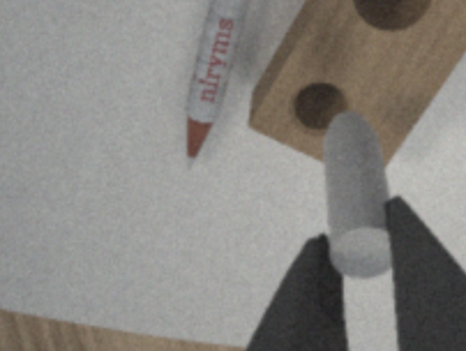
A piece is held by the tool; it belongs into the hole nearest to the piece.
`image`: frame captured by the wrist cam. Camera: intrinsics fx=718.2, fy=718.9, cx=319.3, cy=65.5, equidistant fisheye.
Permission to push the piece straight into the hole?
Not yet. Swing the piece's rear end 3° to the near side, pivoting on its leading end. Shift the piece 8.6 mm left and 3.5 mm to the far side. Then push it straight in.
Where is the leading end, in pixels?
[348, 127]
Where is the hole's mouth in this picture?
[320, 108]
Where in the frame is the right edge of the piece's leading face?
[367, 125]
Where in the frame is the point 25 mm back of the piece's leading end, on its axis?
[355, 174]
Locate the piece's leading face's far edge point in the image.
[350, 143]
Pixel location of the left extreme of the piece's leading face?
[330, 129]
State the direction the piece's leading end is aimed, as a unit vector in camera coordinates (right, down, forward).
[-0.03, -0.46, 0.89]
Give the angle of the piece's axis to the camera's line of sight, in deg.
32
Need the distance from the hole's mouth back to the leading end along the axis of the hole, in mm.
20.7
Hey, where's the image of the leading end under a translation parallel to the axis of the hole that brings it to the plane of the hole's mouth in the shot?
[344, 97]
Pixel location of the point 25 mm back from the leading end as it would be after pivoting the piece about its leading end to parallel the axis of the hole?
[354, 171]
